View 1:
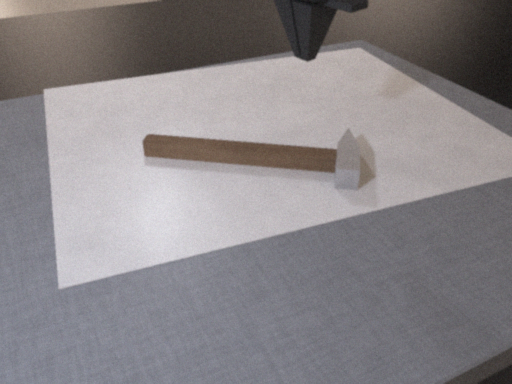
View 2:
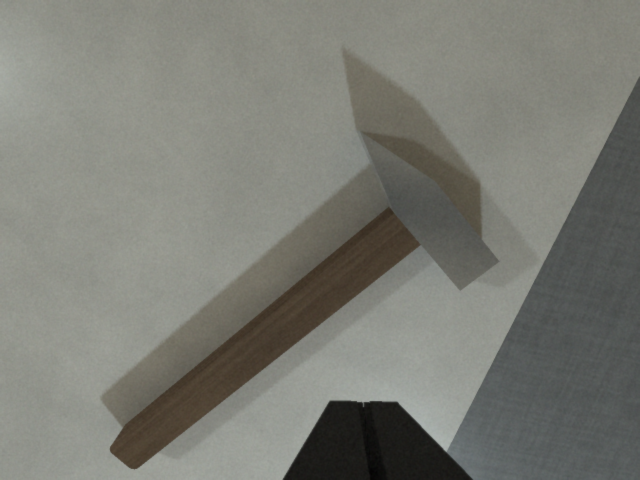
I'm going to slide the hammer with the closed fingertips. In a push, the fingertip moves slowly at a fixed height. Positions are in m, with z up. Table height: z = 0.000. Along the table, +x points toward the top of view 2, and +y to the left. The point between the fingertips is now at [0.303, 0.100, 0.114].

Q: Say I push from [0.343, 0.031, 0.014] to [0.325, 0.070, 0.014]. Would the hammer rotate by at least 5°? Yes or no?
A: No
